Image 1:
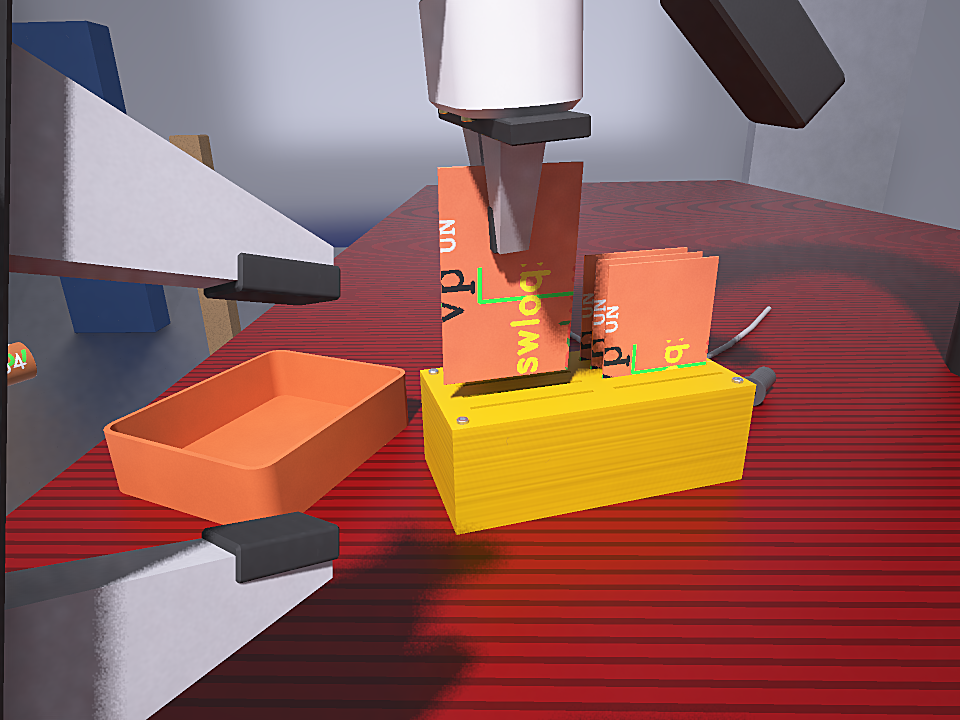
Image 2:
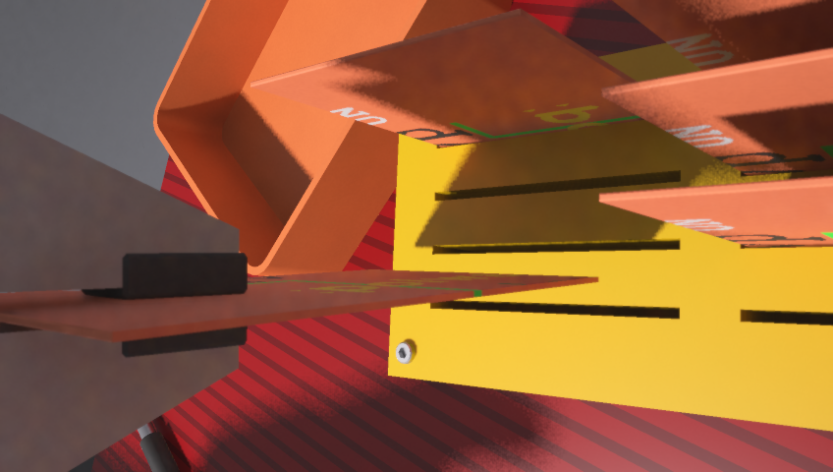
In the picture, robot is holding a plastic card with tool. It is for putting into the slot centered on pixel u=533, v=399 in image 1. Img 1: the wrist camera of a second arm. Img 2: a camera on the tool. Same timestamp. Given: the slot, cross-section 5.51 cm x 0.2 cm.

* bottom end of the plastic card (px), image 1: (506, 376)
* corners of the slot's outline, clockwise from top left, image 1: (470, 407), (591, 390), (593, 391), (471, 409)
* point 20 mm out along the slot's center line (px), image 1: (534, 354)
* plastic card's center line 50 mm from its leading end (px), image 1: (509, 262)
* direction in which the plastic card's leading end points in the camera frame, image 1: [0.00, 0.89, 0.46]
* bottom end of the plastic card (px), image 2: (472, 274)
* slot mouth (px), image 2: (539, 308)
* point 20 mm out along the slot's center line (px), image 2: (479, 304)
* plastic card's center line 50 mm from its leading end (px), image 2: (263, 292)
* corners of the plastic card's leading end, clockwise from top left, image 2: (377, 269), (591, 276), (591, 281), (377, 273)
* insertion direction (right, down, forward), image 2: [0.65, 0.10, 0.76]
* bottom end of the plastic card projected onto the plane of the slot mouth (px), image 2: (498, 277)
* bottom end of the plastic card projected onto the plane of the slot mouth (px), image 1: (506, 397)
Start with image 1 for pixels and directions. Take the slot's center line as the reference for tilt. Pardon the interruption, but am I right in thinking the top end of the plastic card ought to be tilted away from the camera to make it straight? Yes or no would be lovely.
Yes
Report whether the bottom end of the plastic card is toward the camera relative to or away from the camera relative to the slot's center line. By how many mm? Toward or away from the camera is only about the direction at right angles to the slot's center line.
away, 2.2 mm
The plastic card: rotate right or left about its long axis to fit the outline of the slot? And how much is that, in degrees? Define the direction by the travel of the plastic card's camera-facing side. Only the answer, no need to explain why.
right, 1°
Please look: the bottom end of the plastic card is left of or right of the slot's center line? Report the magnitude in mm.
left, 11.2 mm
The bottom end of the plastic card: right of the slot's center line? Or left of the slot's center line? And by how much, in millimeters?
left, 11.2 mm
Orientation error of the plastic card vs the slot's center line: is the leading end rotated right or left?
left
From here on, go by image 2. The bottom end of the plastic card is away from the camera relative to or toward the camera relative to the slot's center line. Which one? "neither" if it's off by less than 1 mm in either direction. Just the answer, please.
away
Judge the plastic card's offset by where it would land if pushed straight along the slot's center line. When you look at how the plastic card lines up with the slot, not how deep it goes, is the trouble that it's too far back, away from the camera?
Yes
